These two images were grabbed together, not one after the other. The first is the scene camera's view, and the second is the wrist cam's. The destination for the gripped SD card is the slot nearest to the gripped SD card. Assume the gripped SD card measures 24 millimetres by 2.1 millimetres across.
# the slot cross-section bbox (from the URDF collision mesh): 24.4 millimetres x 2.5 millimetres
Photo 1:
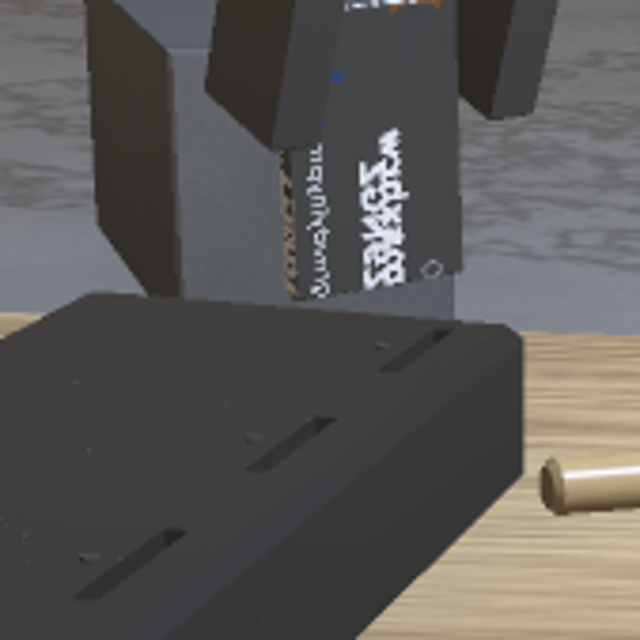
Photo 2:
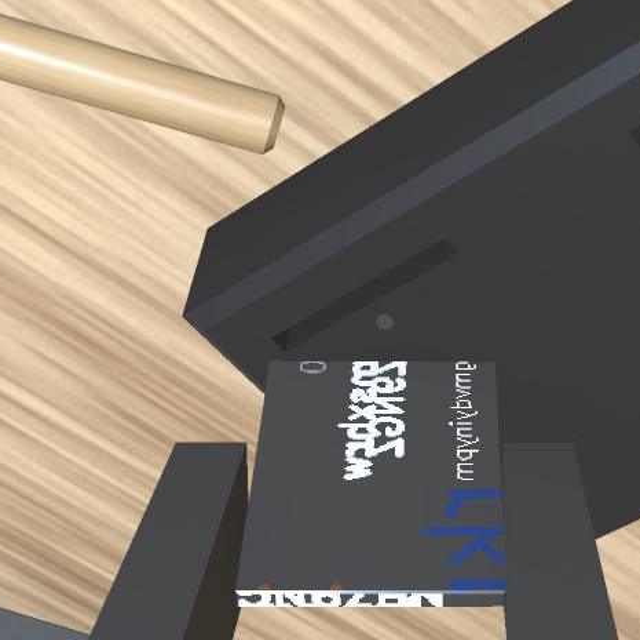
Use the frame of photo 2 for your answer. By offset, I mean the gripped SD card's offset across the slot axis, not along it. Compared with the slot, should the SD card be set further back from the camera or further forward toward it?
Further forward
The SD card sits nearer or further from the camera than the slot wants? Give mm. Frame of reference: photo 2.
Further, 3.5 mm.
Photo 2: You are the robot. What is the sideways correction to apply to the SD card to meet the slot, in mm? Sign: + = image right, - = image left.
-3.1 mm
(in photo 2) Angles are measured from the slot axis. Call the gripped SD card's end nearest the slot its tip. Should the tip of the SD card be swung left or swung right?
It should be swung right.
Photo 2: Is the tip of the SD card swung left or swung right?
It's swung left.
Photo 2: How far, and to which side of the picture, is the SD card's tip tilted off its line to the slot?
2° to the left
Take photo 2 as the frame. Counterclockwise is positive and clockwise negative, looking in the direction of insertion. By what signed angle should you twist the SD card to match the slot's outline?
+37°
